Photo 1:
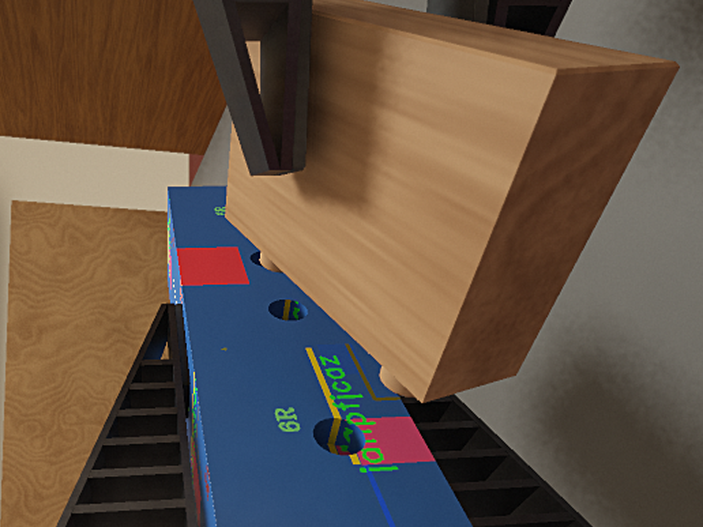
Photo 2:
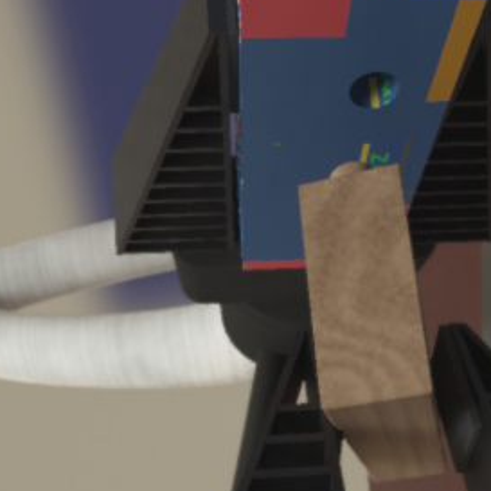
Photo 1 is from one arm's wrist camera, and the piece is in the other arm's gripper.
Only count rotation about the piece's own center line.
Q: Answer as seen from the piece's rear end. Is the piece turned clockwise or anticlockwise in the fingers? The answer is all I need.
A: anticlockwise
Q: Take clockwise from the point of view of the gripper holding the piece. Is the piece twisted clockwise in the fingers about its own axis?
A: no
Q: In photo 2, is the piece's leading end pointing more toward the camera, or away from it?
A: away
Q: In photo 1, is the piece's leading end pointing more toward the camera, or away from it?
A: away
